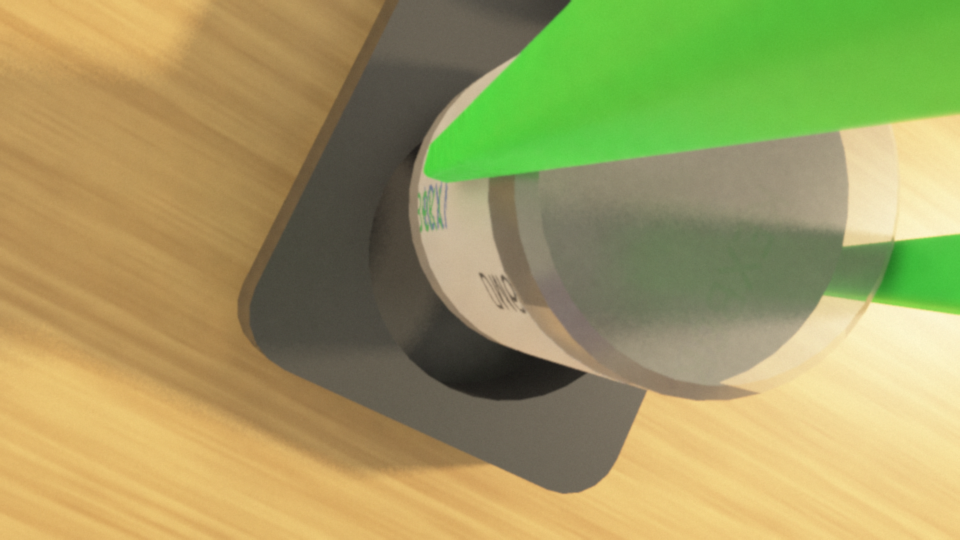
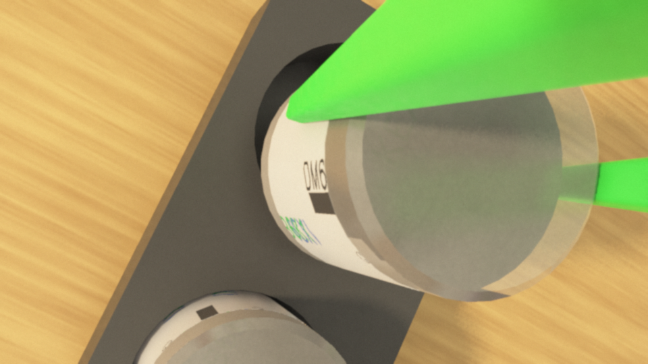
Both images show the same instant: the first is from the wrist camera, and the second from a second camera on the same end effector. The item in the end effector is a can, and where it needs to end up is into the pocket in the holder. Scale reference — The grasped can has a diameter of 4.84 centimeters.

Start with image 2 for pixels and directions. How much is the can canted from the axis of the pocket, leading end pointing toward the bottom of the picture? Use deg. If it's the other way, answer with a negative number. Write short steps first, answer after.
Leading end at (354, 169)
50 mm back along its center line: (458, 158)
If it were straight, that would be at (451, 163)
The difference has a component of 4.1 px toward the top of the picture
At about 5.66 px/mm, that's 4.1 / 5.66 = 0.7 mm
Its tail end leans asin(0.7 / 50) = 1° that way, so its leading end points toward the bottom of the picture
Answer: 1

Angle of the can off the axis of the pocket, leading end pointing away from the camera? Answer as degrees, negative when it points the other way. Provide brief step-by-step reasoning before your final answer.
Leading end at (354, 169)
50 mm back along its center line: (458, 158)
If it were straight, that would be at (451, 163)
The difference has a component of 7.7 px further from the camera
At about 5.08 px/mm, that's 7.7 / 5.08 = 1.5 mm
Its tail end leans asin(1.5 / 50) = 2° that way, so its leading end points nearer to the camera
Answer: -2

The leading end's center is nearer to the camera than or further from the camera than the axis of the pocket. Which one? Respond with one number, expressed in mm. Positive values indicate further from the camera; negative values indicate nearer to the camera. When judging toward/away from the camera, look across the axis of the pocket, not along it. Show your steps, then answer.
Image 2: leading end at (354, 169), pocket at (350, 139)
Image 1: leading end at (547, 208), pocket at (511, 256)
Let g be the gap along the axis, d the offset away from image 2's camera, and s the offset downward in image 2
s ≈ 7.5 mm
In image 2 it looks -0.2 mm out along the axis: 0.34 g + 0.94 d - 0.06 s = -0.2
In image 1 it looks 6.4 mm out along the axis: 0.33 g - 0.94 d - 0.08 s = 6.4
Solving: g = 10.8 mm, d = -3.6 mm
Answer: -3.6
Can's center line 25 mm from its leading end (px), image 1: (606, 201)
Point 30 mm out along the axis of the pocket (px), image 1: (577, 253)
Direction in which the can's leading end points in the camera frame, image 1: [-0.27, -0.02, 0.96]
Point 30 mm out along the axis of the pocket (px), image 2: (395, 131)
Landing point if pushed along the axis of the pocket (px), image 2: (340, 169)
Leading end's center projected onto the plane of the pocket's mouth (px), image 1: (525, 211)

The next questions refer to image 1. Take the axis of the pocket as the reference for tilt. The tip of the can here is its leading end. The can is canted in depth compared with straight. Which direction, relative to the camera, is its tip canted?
Away from the camera

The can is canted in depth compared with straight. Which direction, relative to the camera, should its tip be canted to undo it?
Toward the camera
